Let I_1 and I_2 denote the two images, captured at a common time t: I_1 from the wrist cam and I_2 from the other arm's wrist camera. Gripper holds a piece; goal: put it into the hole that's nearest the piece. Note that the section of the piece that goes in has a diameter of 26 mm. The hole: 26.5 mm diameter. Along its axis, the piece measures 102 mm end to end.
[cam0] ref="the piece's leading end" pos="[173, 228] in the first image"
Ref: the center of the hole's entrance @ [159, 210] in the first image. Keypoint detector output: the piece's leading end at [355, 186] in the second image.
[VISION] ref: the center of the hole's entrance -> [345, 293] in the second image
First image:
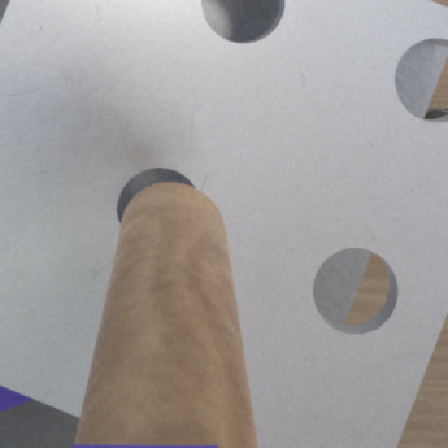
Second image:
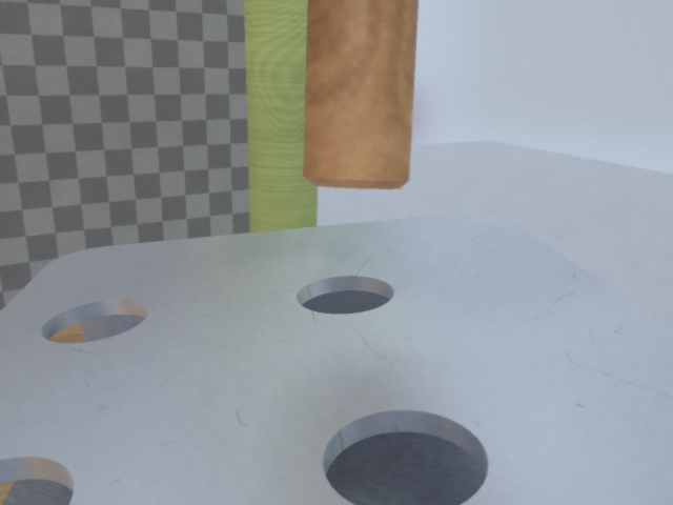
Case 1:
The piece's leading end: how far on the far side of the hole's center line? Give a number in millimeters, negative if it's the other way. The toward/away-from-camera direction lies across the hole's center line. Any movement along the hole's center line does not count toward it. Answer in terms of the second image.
-6.4
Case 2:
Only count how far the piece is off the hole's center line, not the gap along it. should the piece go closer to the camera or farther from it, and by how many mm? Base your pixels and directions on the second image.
farther from the camera, 6.4 mm
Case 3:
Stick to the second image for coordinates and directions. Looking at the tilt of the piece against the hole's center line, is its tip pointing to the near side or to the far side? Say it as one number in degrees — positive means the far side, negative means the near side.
-10.5
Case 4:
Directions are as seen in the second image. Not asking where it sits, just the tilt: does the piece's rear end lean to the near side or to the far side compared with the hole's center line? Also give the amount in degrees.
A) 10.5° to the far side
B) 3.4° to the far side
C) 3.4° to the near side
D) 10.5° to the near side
A
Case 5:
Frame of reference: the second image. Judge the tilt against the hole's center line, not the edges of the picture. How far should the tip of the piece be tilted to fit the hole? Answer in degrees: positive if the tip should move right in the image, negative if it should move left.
+5.4°
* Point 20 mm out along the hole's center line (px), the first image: [169, 239]
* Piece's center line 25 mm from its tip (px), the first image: [171, 292]
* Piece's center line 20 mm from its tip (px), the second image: [358, 102]
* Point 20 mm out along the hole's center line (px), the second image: [340, 222]
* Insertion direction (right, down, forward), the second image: [0.06, 0.94, 0.32]
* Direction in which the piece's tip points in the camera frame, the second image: [-0.03, 0.99, 0.15]
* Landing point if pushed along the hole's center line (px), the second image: [361, 302]
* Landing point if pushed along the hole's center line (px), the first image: [157, 185]
